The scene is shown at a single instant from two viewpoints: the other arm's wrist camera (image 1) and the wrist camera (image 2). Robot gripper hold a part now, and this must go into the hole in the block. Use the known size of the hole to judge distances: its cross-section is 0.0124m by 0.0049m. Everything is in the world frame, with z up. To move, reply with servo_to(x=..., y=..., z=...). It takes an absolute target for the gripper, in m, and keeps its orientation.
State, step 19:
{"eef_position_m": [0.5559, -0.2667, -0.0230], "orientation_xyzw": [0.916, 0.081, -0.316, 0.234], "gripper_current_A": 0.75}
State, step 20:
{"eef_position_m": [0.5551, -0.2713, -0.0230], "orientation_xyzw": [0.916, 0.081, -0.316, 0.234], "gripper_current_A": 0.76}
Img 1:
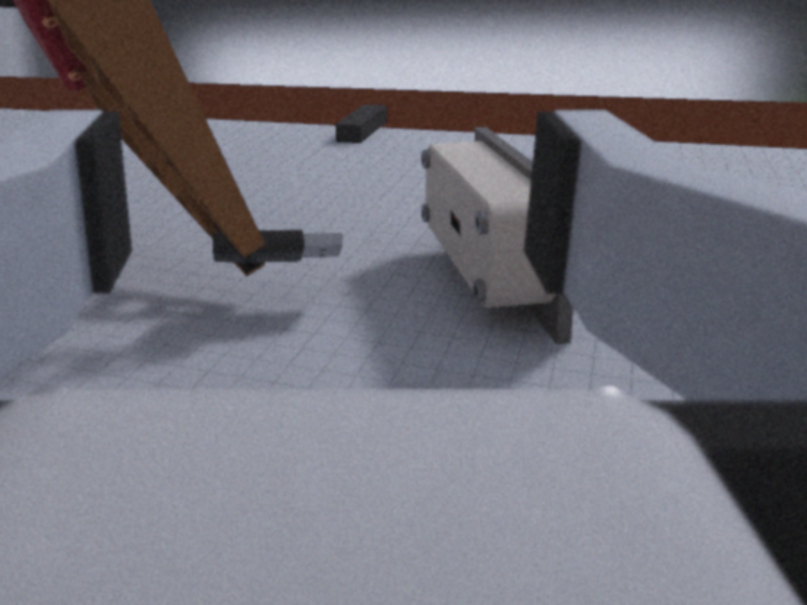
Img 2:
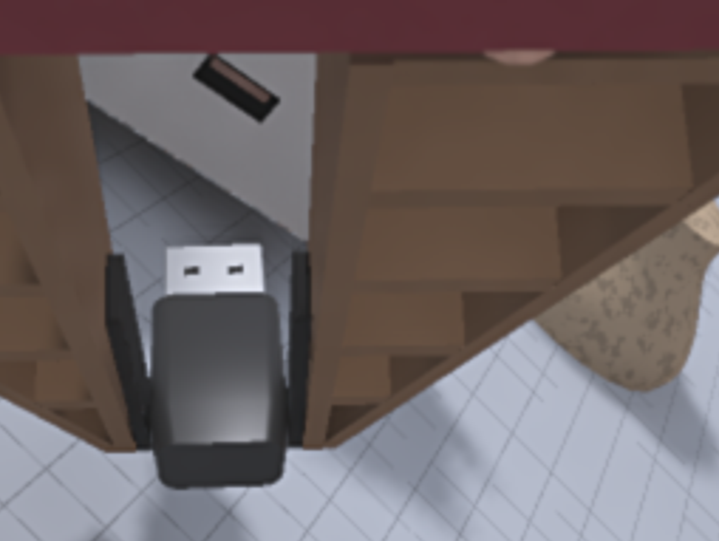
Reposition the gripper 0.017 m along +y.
servo_to(x=0.5551, y=-0.2543, z=-0.0230)

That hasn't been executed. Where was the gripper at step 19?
[0.5559, -0.2667, -0.0230]

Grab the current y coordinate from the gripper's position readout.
-0.2713
